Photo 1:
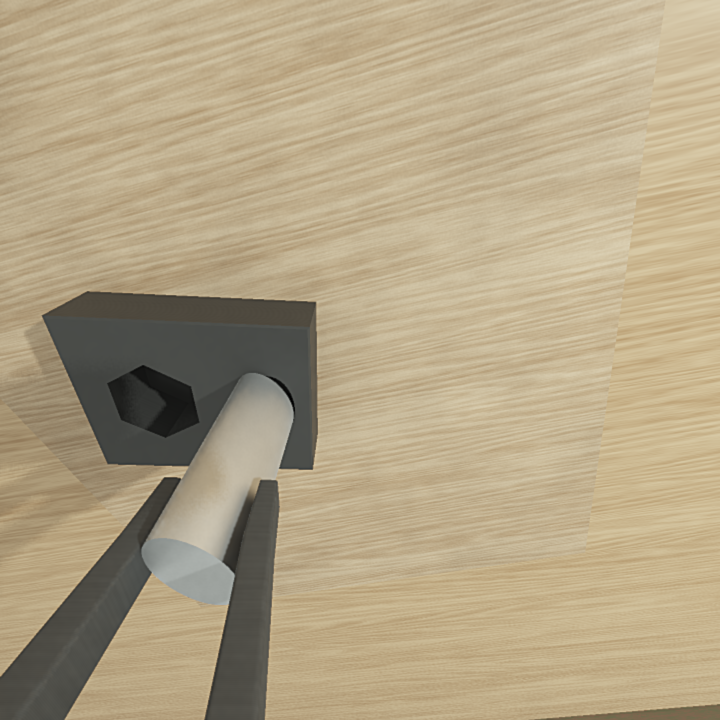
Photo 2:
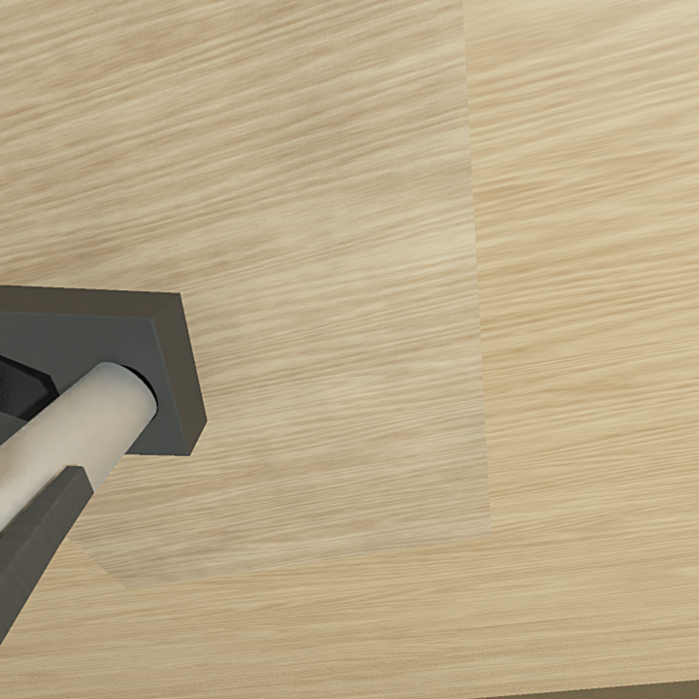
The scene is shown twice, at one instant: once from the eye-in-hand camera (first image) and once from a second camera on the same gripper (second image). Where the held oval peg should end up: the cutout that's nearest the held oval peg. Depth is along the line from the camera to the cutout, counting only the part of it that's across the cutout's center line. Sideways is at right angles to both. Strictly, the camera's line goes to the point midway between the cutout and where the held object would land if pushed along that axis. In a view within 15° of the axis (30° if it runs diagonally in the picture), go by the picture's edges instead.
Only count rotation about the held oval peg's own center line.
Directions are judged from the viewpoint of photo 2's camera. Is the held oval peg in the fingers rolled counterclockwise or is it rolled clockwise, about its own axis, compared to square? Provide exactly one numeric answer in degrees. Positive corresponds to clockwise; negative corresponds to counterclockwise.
-25
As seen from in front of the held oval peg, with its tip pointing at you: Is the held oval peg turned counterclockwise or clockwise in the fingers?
clockwise
